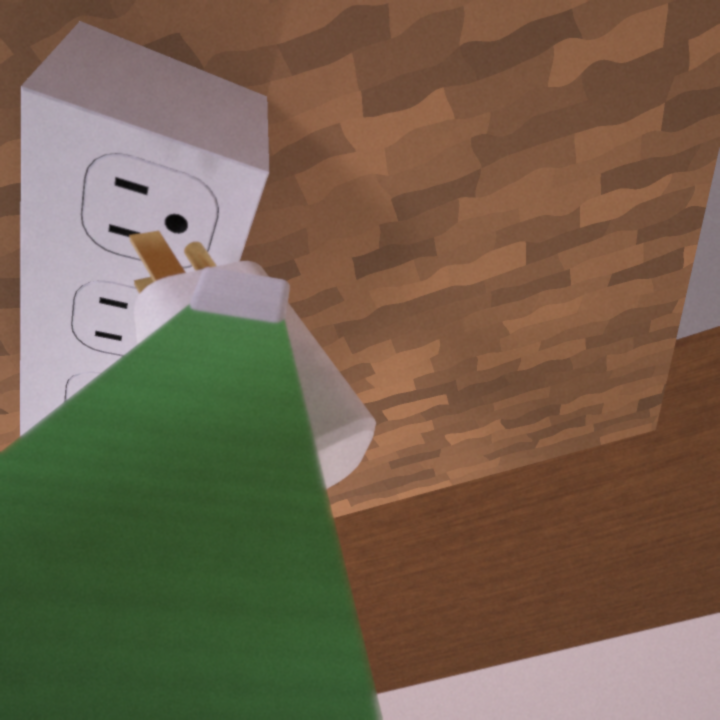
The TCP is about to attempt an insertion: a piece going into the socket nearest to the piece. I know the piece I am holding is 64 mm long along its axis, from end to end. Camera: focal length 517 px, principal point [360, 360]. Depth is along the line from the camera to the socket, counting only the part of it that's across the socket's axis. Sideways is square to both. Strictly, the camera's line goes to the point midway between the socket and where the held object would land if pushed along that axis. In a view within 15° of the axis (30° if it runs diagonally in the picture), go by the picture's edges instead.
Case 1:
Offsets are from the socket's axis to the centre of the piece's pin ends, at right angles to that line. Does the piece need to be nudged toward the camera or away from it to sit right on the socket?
Toward it
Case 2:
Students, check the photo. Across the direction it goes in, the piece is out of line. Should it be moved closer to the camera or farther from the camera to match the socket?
Closer
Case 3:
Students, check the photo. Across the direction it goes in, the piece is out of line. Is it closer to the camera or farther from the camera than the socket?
Farther
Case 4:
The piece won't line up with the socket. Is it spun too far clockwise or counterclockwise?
It's spun 12° too far counterclockwise.
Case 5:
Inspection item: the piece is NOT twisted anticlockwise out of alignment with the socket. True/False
False
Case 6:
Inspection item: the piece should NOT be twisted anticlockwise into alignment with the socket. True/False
True
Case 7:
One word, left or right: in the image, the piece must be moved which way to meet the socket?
left
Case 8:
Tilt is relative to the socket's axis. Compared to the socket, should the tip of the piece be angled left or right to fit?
Right.
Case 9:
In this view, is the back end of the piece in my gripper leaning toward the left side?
No
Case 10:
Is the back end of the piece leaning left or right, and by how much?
Right, 28°
